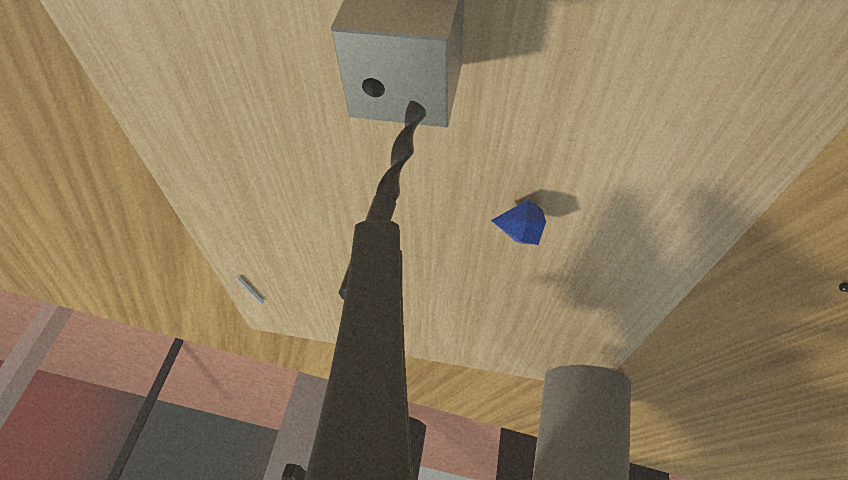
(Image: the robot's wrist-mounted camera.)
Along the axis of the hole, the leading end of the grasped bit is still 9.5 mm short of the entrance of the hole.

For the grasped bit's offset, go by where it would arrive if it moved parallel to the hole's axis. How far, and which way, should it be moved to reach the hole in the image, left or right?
13.5 mm left
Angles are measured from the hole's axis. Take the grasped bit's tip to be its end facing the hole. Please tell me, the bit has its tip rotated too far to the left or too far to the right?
Too far to the right.
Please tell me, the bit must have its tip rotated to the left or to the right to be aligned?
To the left.
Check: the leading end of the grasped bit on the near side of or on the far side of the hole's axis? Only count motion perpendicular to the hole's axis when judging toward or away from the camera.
Near side
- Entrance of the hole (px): [373, 87]
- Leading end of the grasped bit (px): [418, 107]
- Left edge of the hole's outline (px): [361, 83]
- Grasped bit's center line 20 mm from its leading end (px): [399, 160]
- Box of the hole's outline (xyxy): [361, 78, 385, 97]
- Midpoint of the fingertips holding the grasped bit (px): [379, 237]
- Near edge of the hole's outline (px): [375, 79]
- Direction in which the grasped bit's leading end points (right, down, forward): [0.22, -0.81, 0.54]
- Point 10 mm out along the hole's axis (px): [365, 111]
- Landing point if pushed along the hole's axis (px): [424, 84]
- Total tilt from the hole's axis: 3°
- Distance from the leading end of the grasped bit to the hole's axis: 15.5 mm
